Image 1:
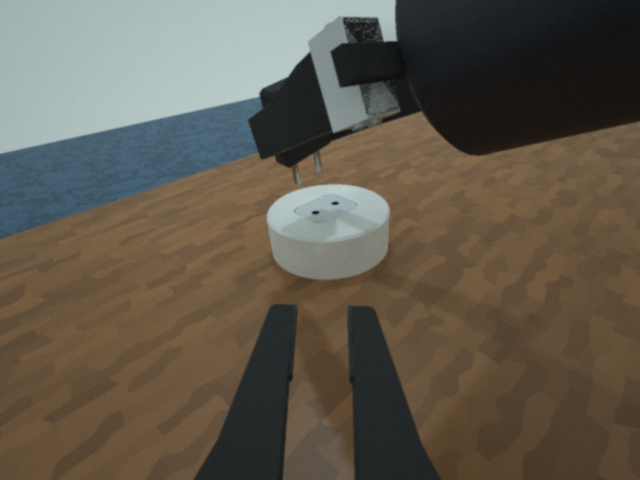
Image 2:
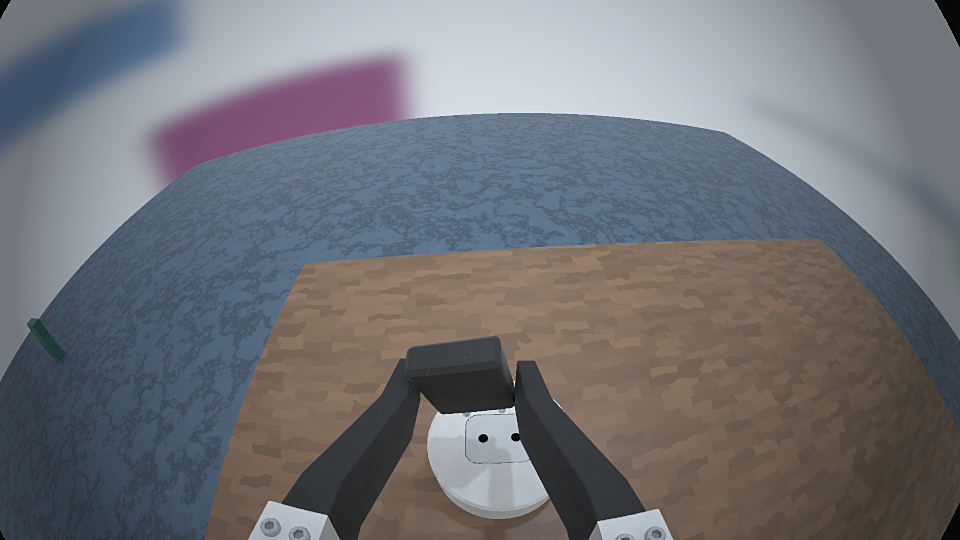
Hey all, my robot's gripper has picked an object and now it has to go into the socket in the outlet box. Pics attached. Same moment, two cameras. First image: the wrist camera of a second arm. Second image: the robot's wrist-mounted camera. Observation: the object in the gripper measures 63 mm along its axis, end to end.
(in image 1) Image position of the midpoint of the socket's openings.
[325, 207]

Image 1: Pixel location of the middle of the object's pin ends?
[308, 176]

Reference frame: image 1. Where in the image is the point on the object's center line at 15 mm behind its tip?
[305, 157]

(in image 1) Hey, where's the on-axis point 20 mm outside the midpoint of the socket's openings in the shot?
[323, 181]

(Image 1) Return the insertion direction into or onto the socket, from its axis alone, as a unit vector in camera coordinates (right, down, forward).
[0.07, 0.85, 0.53]

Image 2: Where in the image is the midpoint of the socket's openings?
[499, 437]

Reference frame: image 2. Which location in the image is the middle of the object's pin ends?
[484, 411]

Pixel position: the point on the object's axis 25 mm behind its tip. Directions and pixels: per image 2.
[473, 394]

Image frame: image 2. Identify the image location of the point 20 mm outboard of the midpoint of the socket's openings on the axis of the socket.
[500, 423]

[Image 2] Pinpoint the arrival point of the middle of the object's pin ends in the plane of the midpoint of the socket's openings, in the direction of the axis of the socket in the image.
[484, 430]

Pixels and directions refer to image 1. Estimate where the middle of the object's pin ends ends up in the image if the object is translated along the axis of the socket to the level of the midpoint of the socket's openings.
[311, 209]

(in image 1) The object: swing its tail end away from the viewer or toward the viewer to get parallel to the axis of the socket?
Away

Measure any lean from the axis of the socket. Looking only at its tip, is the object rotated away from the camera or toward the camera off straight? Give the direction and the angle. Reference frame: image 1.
Away from the camera, 12°

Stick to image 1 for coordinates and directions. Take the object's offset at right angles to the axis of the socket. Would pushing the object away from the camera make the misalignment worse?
No

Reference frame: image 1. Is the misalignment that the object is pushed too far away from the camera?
No

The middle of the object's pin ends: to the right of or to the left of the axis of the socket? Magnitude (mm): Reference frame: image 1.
9.8 mm left
